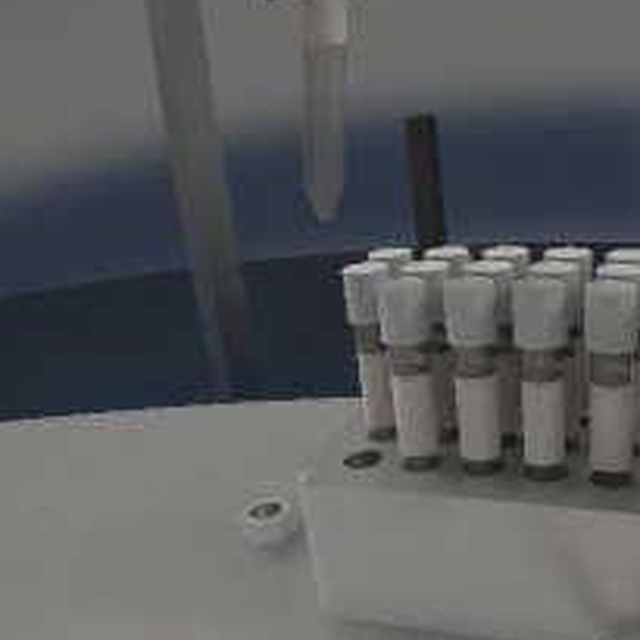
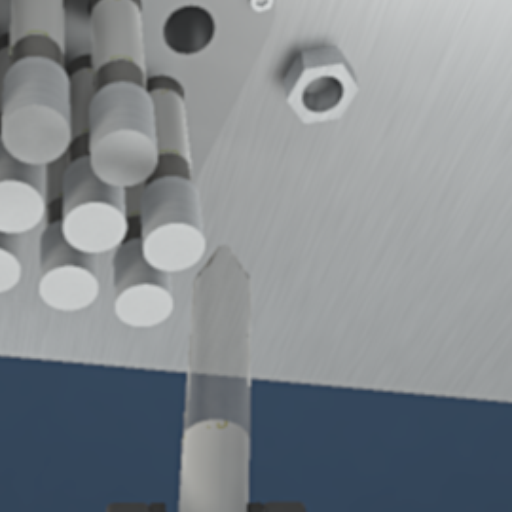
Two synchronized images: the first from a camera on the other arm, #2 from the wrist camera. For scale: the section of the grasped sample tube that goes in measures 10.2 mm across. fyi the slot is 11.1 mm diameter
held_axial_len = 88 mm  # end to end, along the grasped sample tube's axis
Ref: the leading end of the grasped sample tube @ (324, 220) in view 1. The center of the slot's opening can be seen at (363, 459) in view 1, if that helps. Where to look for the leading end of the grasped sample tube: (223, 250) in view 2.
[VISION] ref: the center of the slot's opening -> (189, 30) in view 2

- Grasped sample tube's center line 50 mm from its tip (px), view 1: (324, 20)
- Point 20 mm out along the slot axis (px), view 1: (353, 391)
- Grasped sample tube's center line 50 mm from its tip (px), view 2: (214, 473)
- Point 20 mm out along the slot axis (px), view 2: (196, 87)
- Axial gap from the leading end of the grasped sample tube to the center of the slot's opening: 65.5 mm
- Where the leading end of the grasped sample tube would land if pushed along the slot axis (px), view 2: (195, 39)
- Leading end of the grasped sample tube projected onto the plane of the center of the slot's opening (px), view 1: (358, 456)

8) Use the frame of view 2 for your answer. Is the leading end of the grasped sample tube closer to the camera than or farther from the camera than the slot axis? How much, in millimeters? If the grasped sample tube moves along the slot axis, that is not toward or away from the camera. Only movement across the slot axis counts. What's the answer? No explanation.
Farther, 2.3 mm

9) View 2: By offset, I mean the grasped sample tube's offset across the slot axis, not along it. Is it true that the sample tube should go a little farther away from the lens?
No

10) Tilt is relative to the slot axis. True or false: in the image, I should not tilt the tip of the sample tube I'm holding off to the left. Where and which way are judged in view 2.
False

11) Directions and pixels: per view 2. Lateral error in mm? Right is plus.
1.1 mm

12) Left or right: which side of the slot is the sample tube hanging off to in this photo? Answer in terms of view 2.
right

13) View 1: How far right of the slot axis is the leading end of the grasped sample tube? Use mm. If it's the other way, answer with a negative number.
-1.3
